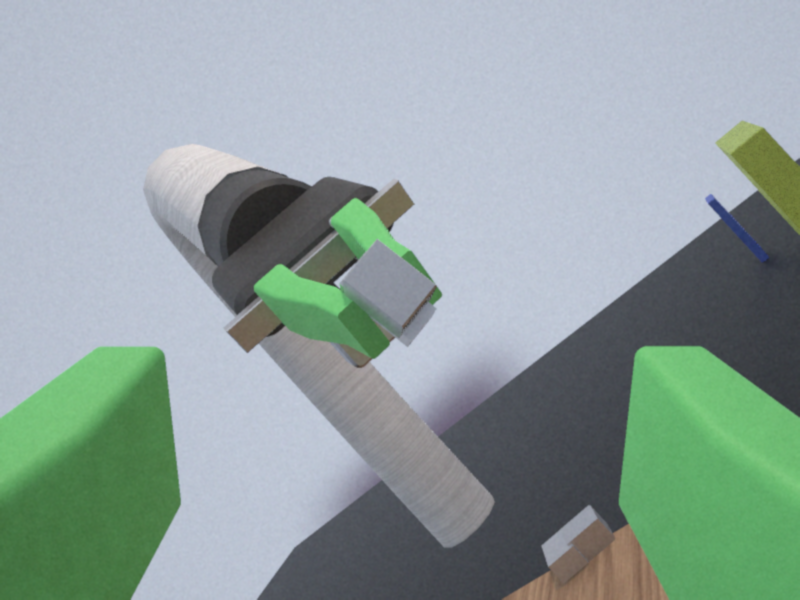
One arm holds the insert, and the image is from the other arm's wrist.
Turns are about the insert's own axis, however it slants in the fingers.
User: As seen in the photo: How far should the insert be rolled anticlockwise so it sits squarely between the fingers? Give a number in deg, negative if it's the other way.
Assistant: -8.0
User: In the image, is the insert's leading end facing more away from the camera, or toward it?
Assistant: toward
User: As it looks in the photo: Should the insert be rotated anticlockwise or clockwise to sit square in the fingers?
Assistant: clockwise
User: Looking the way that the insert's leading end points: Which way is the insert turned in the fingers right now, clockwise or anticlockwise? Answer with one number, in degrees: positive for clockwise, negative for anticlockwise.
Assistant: 8.0
